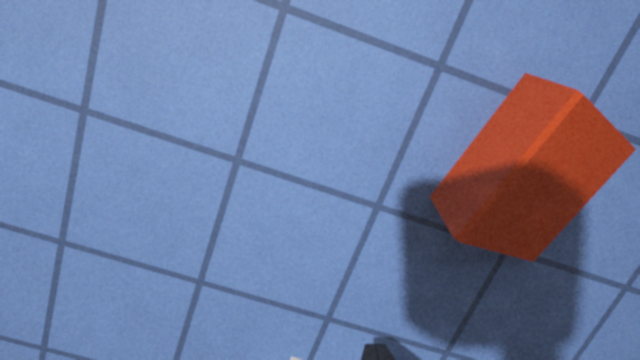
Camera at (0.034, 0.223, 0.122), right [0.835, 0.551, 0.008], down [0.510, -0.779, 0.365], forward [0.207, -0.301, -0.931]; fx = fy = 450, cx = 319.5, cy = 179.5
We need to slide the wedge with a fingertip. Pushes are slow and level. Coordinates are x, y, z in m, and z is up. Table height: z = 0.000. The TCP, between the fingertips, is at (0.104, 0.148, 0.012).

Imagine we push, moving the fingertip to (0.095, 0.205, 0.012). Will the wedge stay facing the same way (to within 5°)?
No.

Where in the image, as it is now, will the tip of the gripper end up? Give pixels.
(469, 200)

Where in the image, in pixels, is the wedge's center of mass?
(527, 174)

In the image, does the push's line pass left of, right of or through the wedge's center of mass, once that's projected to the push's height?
Left of it
